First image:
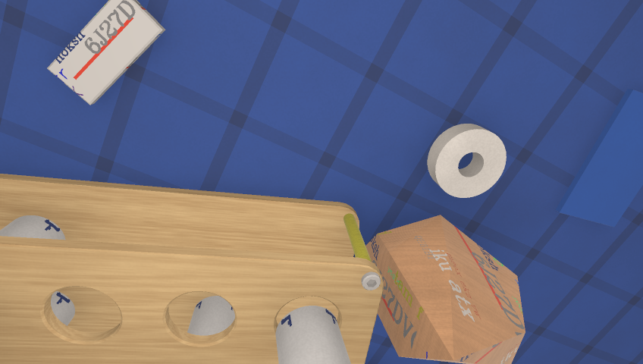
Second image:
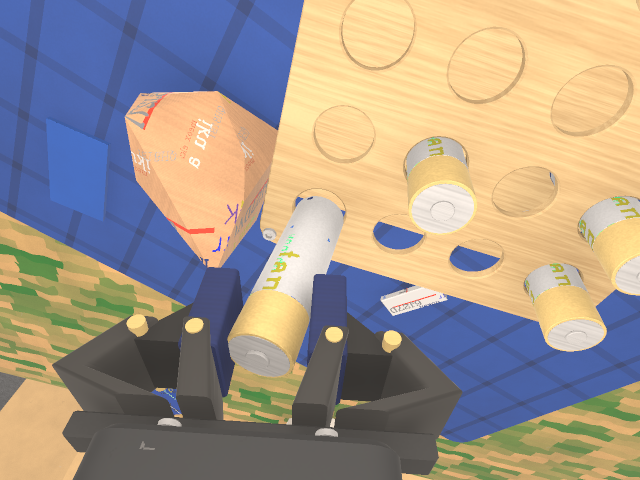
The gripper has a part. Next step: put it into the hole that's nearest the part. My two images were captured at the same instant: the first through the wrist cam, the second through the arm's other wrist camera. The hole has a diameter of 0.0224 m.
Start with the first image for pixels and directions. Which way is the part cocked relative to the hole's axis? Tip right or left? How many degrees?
Left, 6 degrees

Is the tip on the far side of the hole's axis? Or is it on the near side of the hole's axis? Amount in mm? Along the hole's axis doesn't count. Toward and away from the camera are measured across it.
Near side, 0.2 mm
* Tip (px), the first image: [306, 329]
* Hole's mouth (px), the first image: [308, 323]
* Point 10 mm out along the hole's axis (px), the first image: [310, 346]
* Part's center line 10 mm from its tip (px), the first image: [312, 353]
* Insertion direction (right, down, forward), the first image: [-0.11, -0.38, 0.92]
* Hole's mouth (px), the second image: [319, 212]
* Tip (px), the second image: [319, 216]
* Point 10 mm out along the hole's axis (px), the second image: [315, 226]
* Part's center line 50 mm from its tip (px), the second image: [280, 305]
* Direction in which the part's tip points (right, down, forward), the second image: [0.25, -0.62, 0.75]
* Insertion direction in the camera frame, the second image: [0.15, -0.63, 0.76]
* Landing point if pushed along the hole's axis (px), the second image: [320, 212]
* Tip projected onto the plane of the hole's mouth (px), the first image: [306, 323]
